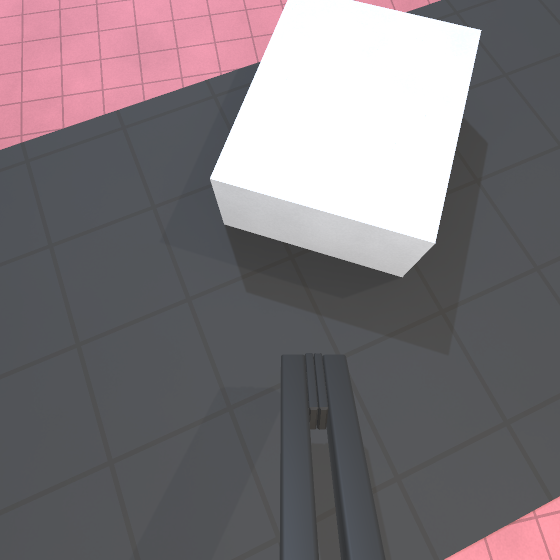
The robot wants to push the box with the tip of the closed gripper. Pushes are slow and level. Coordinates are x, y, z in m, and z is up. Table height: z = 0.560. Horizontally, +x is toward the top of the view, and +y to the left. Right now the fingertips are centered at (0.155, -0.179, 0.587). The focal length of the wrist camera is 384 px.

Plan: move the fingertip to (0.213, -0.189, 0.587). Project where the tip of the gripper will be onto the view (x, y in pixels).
(339, 196)

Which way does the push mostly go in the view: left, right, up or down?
up

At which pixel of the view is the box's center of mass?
(347, 131)

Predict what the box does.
It slides along with almost no turn.
